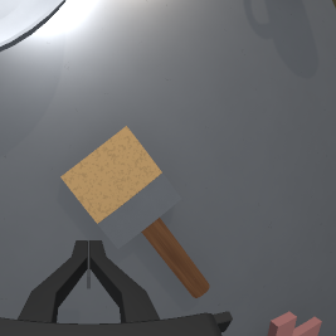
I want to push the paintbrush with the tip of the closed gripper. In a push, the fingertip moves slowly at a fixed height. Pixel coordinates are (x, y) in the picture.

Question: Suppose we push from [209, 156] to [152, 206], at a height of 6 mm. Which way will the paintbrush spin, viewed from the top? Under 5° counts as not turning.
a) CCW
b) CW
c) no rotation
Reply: c
